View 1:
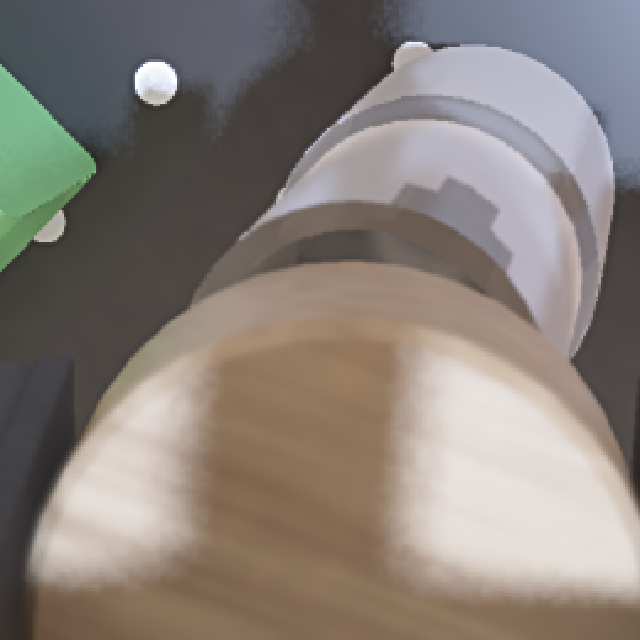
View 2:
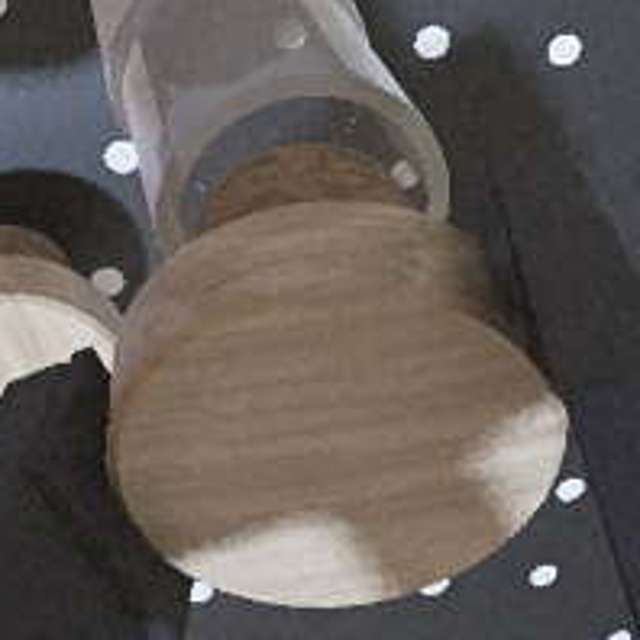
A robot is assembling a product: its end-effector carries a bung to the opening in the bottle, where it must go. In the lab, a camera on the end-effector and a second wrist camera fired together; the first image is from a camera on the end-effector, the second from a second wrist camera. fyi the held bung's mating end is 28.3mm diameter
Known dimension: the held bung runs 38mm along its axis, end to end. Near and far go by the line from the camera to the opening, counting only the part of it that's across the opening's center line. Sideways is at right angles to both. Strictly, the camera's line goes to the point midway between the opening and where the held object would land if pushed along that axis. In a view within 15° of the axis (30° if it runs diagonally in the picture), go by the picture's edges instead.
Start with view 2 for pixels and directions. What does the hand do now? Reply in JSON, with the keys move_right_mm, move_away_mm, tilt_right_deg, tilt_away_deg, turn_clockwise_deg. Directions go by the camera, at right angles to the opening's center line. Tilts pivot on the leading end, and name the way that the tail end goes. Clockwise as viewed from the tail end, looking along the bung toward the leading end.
{"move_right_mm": 1.0, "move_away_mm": -0.3, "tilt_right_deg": 9, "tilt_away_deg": -1, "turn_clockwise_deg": 0}
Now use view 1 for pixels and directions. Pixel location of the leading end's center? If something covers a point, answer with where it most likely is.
(361, 410)
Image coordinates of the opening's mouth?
(360, 392)
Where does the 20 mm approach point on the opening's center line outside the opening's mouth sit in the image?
(309, 483)
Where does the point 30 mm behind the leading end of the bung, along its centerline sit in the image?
(346, 577)
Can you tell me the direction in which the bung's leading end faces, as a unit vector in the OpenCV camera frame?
[0.00, -0.07, 1.00]
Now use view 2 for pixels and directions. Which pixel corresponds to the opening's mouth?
(305, 210)
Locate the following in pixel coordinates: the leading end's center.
(306, 235)
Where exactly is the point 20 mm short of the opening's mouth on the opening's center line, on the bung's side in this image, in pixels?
(348, 300)
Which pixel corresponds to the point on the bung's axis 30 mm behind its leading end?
(331, 408)
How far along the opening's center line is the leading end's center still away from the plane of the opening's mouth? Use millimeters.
4.7 mm
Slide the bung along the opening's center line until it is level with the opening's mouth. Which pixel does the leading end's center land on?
(297, 216)
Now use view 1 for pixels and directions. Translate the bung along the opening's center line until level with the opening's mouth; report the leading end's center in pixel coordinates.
(371, 391)
